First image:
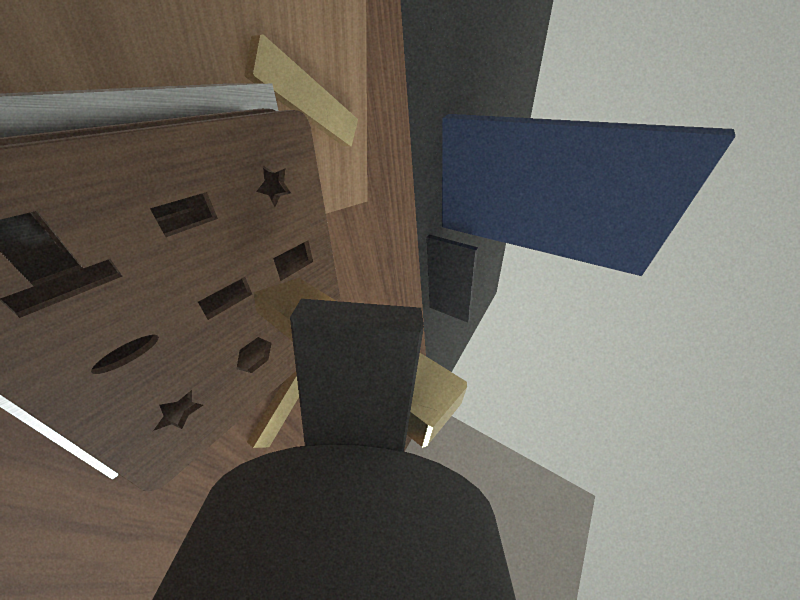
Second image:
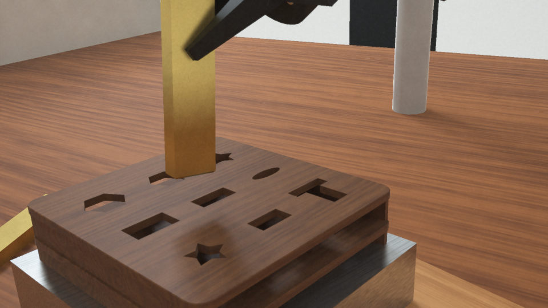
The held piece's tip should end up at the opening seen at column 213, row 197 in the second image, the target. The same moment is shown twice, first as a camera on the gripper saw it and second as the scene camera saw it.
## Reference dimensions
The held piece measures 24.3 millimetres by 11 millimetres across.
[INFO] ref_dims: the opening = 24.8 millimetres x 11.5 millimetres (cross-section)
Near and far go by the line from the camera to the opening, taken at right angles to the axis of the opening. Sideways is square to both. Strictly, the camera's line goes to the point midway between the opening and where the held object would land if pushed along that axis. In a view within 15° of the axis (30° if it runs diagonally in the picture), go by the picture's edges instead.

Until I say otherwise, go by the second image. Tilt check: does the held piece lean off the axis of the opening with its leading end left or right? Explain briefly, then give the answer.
Leading end at x=190, y=173
50 mm back along its center line: x=189, y=80
If it were straight, that would be at x=182, y=82
The difference has a component of 7.0 px right
At about 1.98 px/mm, that's 7.0 / 1.98 = 3.5 mm
Its tail end leans asin(3.5 / 50) = 4° that way, so its leading end points left
So: Left
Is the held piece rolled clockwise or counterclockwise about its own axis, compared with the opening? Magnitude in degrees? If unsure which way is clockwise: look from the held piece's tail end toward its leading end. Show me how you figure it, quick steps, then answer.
Across its leading end, its midline runs from x=172, y=177 to x=208, y=170
Matched to the opening, that would run from x=174, y=178 to x=206, y=169
So it's rolled about 10° clockwise
So: 10 degrees clockwise
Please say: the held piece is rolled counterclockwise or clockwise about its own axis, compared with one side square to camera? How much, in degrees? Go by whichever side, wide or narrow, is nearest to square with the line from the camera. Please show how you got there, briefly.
Across its leading end, its midline runs from x=172, y=177 to x=208, y=170
Square to the camera, that would run from x=169, y=174 to x=211, y=173
So it's rolled about 29° counterclockwise
So: 29 degrees counterclockwise
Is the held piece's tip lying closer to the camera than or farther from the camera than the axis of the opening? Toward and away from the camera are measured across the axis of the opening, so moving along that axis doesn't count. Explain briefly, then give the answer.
The second image: leading end at x=190, y=173, opening at x=213, y=197
The first image: leading end at x=277, y=293, opening at x=227, y=297
Let g be the gap along the axis, d the offset away from the second image's camera, and s the offset to the right in the second image
s ≈ -11.4 mm
In the second image it looks 13.5 mm out along the axis: 0.91 g + 0.42 d + 0.01 s = 13.5
In the first image it looks -14.0 mm across the axis (down is positive): 0.92 d + 0.39 s = -14.0
Solving: g = 19.8 mm, d = -10.4 mm
So: Closer
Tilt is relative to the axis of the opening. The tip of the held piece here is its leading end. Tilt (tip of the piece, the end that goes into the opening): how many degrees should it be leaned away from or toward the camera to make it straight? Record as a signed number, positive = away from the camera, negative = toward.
5°
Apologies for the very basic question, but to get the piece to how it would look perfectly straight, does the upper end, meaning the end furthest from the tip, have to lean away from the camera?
No
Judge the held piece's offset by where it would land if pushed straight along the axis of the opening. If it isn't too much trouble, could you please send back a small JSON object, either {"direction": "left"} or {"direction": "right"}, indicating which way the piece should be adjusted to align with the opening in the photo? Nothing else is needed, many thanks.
{"direction": "right"}
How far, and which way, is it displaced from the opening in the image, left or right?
11.4 mm left
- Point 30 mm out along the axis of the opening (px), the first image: x=264, y=319
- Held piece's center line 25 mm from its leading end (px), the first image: x=307, y=314
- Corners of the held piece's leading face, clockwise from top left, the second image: x=168, y=174, x=204, y=168, x=213, y=172, x=176, y=179
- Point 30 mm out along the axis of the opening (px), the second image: x=209, y=147
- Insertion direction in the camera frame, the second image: [0.04, 0.93, 0.36]
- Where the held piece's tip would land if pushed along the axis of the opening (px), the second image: x=194, y=206
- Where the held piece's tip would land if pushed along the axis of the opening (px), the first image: x=253, y=281
